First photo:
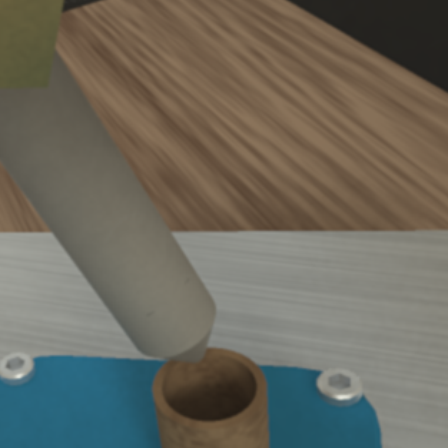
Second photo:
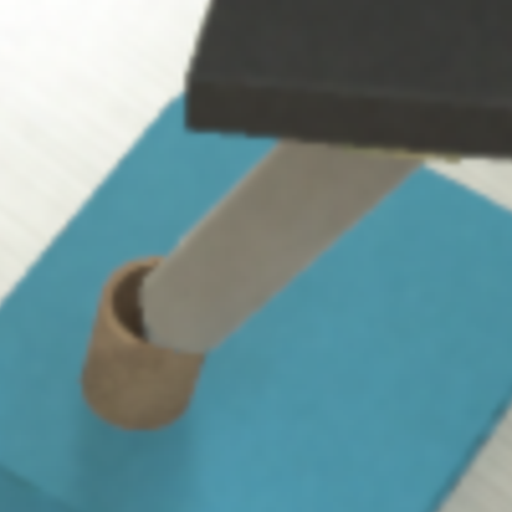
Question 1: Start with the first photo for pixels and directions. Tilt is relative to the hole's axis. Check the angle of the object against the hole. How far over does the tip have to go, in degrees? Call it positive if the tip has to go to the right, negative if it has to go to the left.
-20°
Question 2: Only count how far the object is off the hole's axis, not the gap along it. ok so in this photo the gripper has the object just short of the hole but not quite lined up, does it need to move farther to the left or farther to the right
farther to the right
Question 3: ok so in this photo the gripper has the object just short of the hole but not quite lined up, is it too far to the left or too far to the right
too far to the left
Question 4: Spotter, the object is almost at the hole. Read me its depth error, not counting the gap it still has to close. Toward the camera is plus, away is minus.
-5.3 mm
